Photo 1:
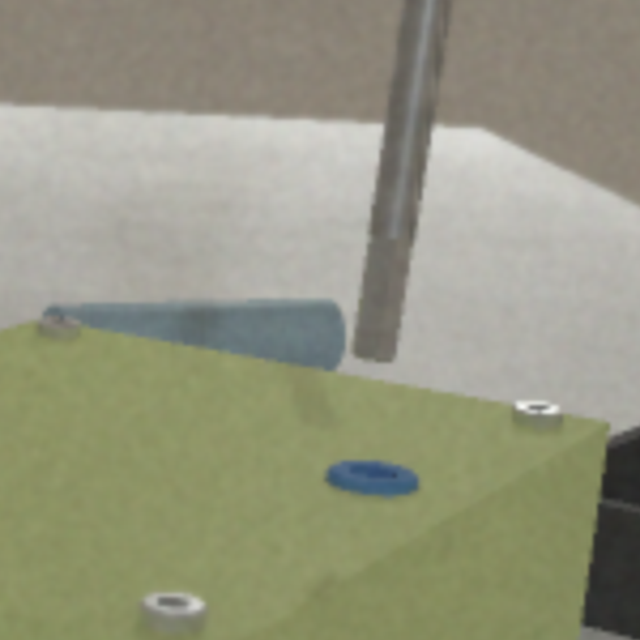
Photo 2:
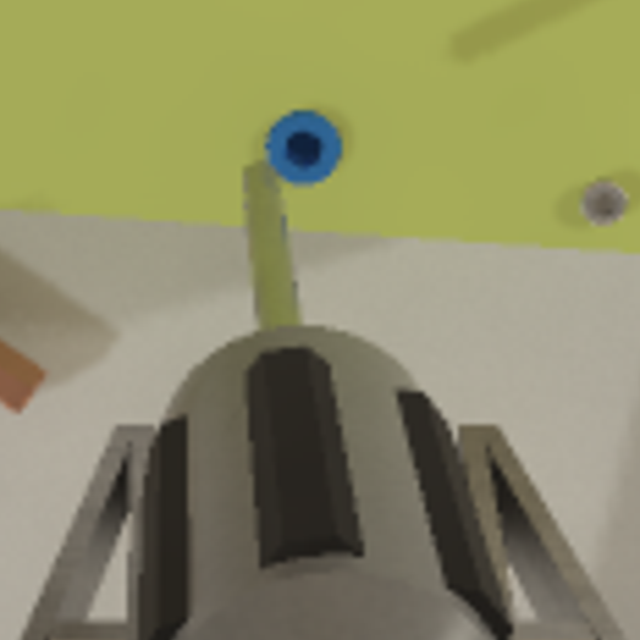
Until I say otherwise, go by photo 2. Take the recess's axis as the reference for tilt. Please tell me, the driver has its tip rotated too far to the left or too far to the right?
Too far to the left.
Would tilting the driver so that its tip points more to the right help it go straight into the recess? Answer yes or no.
yes
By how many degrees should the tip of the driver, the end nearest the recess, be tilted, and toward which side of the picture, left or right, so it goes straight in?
6° to the right
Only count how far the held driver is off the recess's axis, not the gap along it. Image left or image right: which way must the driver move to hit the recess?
Image right
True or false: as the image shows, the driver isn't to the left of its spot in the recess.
False
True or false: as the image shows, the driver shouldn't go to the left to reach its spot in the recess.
True
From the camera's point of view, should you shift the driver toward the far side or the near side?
The near side
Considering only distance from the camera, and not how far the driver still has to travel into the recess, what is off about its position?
It is too far from the camera
